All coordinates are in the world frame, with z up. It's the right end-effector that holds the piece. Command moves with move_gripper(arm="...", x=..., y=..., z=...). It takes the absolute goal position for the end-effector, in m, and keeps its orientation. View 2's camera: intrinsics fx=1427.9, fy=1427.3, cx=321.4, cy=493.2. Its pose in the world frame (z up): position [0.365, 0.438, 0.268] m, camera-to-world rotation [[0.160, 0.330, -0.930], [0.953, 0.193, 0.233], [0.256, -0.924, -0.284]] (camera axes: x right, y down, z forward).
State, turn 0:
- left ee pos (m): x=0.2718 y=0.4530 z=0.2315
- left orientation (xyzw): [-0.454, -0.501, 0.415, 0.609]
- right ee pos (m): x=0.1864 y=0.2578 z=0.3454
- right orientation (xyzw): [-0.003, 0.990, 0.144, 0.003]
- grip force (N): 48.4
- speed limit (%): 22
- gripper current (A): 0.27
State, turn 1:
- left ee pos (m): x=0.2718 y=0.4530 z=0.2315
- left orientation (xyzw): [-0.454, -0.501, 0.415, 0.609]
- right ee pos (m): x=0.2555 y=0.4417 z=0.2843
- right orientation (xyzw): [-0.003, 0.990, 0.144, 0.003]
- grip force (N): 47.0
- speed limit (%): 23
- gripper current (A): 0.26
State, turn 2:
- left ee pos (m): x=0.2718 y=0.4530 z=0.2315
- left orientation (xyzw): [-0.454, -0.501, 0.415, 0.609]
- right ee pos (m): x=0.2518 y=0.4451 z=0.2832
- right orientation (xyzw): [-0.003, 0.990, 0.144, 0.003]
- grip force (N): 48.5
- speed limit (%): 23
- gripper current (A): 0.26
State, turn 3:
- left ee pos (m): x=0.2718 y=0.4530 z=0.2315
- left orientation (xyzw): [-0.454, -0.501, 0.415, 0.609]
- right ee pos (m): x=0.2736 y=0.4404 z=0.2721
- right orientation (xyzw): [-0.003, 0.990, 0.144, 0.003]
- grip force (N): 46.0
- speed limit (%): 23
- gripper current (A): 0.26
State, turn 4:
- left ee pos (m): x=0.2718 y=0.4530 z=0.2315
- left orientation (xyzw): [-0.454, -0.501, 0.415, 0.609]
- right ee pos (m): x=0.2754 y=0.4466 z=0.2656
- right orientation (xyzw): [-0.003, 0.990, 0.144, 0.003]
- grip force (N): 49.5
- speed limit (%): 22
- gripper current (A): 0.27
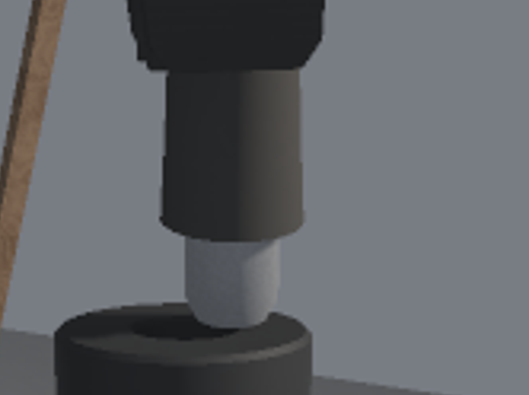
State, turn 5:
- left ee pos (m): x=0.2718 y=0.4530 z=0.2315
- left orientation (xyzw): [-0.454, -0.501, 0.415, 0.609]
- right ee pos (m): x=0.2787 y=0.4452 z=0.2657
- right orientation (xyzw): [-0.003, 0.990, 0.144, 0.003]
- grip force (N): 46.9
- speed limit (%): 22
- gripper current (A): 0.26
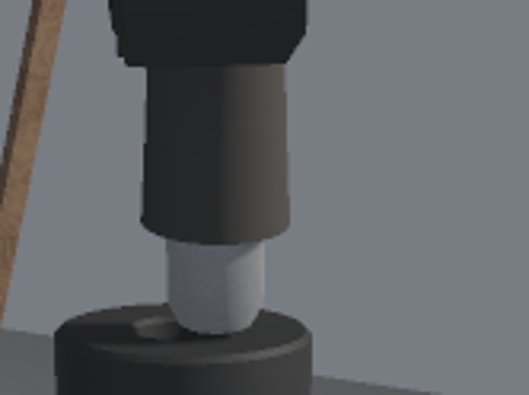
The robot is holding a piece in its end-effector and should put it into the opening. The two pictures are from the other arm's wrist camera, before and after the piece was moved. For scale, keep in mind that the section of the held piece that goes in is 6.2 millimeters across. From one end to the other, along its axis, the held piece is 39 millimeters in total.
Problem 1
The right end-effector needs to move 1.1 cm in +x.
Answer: move_gripper(arm="right", x=0.2897, y=0.4452, z=0.2657)
